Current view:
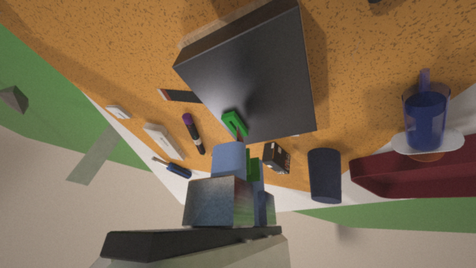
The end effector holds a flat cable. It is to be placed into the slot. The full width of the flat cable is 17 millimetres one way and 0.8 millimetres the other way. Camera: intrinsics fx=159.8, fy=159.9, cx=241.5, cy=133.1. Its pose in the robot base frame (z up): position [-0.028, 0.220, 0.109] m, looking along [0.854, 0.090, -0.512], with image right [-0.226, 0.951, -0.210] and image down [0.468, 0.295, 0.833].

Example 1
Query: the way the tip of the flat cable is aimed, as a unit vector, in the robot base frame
[0.01, -0.22, -0.98]

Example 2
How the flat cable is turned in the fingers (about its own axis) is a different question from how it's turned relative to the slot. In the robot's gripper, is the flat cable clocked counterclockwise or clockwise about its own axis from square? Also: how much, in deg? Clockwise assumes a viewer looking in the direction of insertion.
Clockwise, 10°

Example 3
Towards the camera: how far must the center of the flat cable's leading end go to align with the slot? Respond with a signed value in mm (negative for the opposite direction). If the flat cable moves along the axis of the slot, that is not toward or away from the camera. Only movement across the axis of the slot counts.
-2.3

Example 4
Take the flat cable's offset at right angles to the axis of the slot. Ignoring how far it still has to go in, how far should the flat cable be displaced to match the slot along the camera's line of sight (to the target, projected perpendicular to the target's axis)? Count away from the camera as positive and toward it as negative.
+2.3 mm

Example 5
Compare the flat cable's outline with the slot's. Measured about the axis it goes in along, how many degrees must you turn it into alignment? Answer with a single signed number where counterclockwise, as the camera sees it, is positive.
+10 degrees

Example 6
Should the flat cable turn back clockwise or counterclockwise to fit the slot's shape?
counterclockwise

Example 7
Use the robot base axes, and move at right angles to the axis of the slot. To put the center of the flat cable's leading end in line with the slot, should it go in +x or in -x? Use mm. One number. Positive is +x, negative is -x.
+2.9

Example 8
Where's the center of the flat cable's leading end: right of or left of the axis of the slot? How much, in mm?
Right, 4.1 mm

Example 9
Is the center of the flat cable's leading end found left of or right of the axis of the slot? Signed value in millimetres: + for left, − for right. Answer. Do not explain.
-4.1

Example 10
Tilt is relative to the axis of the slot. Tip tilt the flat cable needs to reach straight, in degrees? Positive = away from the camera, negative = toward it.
+6°
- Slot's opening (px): (235, 128)
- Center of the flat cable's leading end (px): (240, 130)
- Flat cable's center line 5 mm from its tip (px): (240, 136)
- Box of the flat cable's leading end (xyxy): [236, 125, 243, 135]
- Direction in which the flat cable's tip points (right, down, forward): [0.00, -0.87, 0.49]
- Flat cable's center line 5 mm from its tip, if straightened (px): (239, 136)
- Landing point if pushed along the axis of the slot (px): (240, 126)
